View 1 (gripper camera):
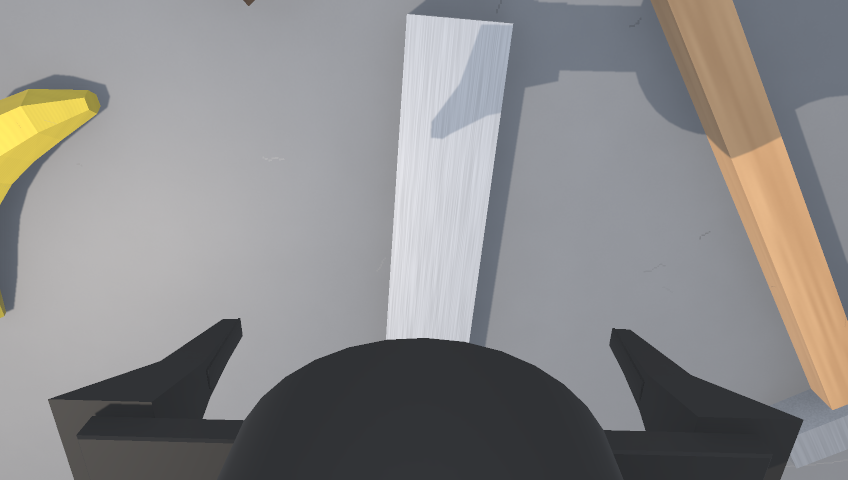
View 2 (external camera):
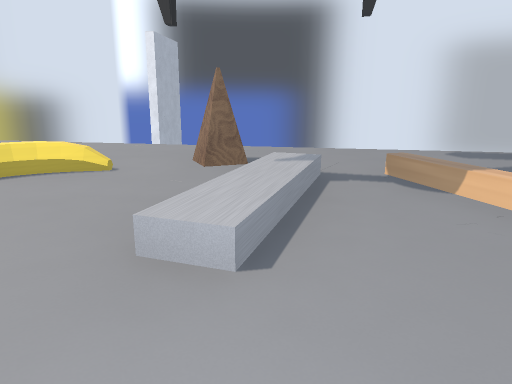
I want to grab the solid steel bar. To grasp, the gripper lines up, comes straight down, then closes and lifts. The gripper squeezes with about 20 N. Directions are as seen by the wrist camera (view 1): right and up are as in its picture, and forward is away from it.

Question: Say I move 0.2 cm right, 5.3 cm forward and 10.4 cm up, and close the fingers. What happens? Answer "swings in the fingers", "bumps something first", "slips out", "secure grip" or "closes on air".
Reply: swings in the fingers

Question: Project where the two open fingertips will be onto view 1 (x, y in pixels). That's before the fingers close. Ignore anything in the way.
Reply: (295, 29) and (568, 35)

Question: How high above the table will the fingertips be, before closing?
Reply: 0.6 cm

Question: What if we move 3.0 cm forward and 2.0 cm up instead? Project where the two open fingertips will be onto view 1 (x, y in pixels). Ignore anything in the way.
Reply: (271, 253) and (579, 260)

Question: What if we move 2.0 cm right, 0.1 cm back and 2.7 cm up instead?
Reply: (312, 229) and (683, 238)

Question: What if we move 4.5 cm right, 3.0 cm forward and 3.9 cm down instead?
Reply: (407, 428) and (715, 436)

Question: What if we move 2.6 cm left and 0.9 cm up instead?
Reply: (147, 293) and (516, 302)

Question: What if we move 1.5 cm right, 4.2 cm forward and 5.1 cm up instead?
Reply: (323, 166) and (612, 172)

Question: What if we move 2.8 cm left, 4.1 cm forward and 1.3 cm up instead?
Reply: (201, 271) and (491, 278)
